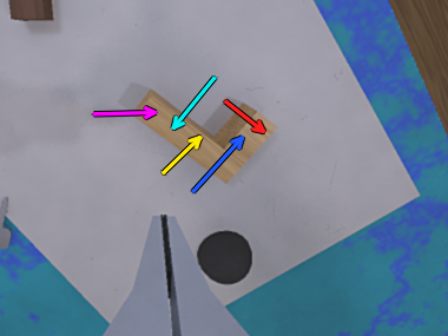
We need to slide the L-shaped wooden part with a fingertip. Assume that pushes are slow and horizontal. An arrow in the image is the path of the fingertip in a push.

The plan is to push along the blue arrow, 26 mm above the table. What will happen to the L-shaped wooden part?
It slides, and turns counterclockwise by about 40° (seen from above).
